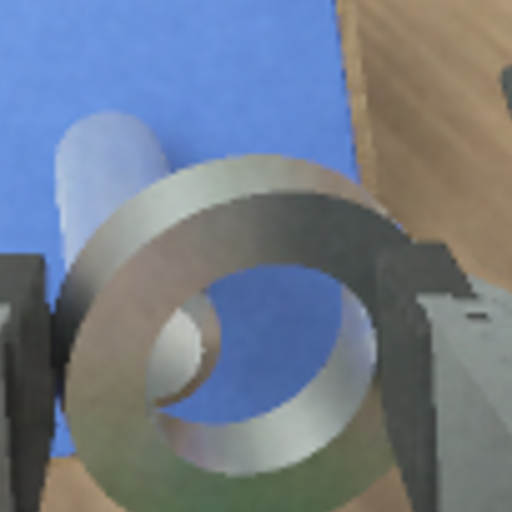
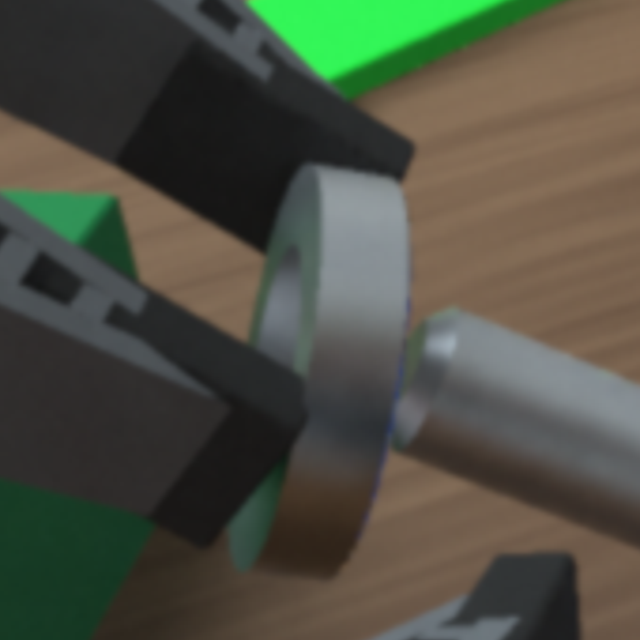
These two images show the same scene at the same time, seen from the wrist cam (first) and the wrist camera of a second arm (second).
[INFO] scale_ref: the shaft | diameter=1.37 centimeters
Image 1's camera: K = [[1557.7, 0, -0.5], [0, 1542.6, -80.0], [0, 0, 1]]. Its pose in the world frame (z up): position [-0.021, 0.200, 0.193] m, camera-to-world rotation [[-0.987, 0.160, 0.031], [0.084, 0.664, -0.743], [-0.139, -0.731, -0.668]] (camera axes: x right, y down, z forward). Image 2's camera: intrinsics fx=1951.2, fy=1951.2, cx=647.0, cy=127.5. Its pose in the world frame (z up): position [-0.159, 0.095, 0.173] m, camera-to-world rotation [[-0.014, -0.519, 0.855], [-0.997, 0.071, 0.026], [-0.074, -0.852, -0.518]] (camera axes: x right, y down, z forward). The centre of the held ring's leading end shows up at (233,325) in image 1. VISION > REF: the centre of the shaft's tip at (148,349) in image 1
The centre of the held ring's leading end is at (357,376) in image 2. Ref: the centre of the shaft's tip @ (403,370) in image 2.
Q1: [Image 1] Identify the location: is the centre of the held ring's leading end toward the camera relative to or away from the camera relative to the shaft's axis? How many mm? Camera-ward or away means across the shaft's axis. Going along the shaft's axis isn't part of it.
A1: Toward, 3 mm

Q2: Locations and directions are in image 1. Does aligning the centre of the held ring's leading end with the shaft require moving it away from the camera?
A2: Yes

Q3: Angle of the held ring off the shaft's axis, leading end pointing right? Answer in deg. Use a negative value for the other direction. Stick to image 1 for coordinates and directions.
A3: -8

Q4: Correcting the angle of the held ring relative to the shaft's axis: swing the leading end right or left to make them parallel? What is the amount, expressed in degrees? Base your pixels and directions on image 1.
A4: Right, 8°

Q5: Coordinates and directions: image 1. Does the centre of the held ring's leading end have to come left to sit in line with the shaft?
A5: Yes

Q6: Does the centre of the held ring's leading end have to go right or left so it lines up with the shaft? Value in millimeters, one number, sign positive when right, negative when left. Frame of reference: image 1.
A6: -8

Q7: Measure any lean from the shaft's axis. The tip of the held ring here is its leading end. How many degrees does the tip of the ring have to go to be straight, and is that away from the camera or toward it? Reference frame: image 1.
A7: 11°, away from the camera
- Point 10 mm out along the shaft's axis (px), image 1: (159,400)
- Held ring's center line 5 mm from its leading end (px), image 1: (253,357)
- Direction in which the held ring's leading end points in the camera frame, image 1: [-0.19, -0.29, 0.94]
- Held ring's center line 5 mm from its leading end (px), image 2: (298,368)
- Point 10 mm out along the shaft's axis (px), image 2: (298,327)
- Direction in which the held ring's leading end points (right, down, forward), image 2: [0.93, 0.18, 0.32]
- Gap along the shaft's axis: 5 mm
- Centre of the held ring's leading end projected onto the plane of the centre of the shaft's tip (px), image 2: (412,399)
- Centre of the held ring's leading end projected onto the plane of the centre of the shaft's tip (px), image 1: (225,303)

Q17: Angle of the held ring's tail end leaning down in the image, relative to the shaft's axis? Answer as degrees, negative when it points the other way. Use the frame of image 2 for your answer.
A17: 14

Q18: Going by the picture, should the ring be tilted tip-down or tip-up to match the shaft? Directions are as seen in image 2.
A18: tip-down
